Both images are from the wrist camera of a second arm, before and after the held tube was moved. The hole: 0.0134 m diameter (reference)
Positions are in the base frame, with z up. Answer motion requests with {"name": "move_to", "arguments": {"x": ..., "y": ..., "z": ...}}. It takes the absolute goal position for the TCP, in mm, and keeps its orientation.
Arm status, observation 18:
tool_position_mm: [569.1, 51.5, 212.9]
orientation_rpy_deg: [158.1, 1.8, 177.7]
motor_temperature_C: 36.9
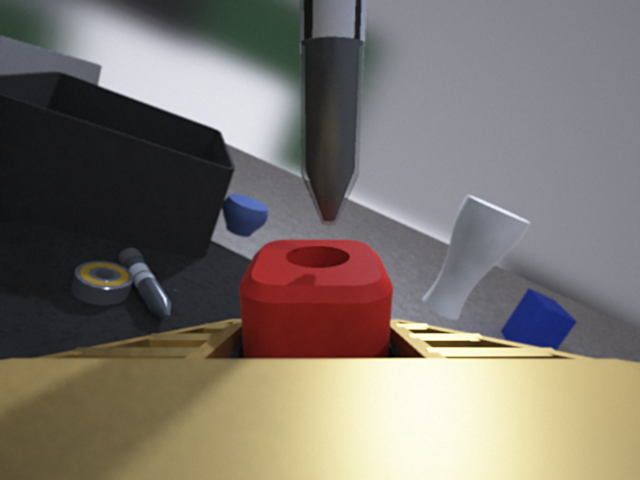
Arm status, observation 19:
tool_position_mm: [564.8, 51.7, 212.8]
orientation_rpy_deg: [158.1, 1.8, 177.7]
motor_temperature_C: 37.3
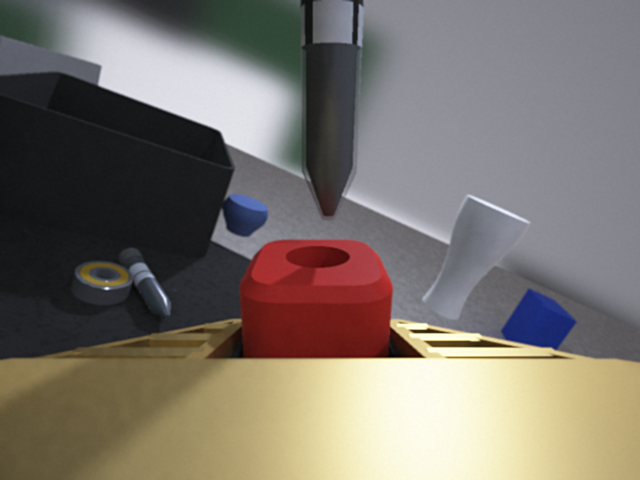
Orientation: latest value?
[158.1, 1.8, 177.7]
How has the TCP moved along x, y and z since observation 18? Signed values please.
[-4.3, 0.2, -0.1]
